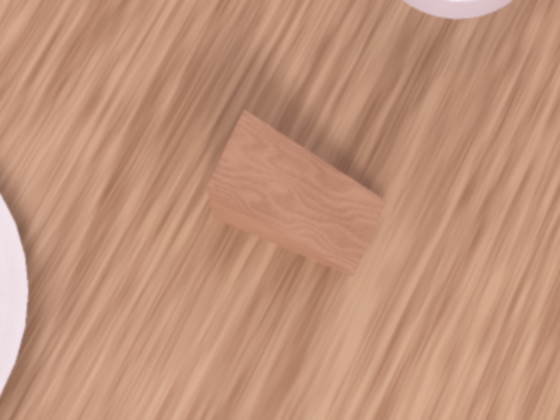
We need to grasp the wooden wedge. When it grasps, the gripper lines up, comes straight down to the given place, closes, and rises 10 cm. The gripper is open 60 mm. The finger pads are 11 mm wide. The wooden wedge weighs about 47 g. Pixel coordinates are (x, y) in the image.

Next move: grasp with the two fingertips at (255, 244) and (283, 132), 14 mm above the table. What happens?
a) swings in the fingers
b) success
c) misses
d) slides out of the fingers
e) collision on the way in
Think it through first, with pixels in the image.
Way in: clear.
The fingers overlap it by 24 mm from their tips.
Width at the pads: 44 mm
Once gripped, the pads press on it about 10° from head-on.
Weight: about 47 g
Center of mass: (279, 191), 6 mm horizontally from the middle of where it's gripped
The pads can hold that.
Answer: b
